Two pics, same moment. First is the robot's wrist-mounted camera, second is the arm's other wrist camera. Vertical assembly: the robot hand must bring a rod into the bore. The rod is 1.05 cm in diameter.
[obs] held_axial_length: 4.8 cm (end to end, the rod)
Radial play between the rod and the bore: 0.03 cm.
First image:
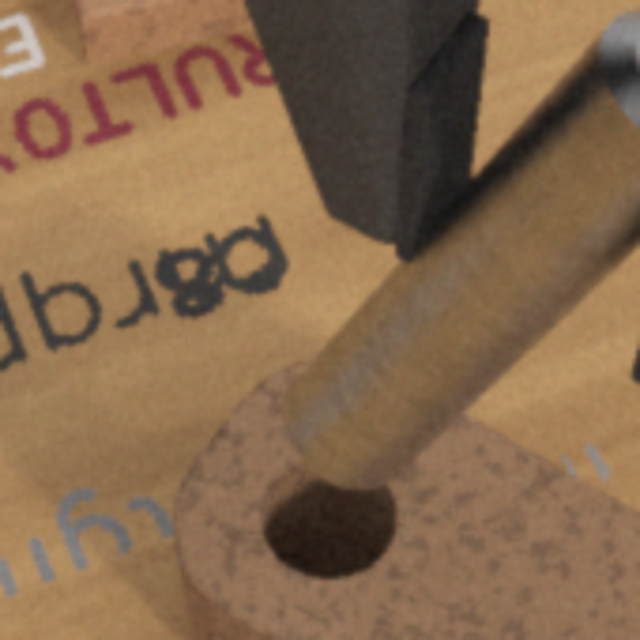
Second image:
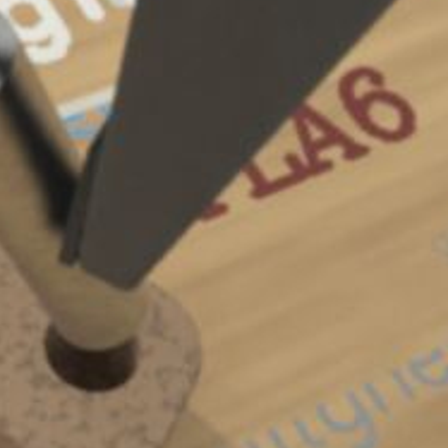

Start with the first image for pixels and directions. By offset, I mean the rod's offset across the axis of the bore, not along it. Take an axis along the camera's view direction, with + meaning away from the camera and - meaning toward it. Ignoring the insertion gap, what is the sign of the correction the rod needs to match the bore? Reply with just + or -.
-
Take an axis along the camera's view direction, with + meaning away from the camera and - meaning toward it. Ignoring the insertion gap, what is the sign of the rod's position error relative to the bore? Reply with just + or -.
+
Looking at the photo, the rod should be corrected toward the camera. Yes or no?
Yes
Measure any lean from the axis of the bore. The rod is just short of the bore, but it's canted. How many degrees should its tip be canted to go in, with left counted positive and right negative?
-24°
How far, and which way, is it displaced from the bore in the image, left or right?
1 mm right
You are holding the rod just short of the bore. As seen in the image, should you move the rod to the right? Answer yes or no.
No
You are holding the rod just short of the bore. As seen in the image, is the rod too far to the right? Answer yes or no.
Yes
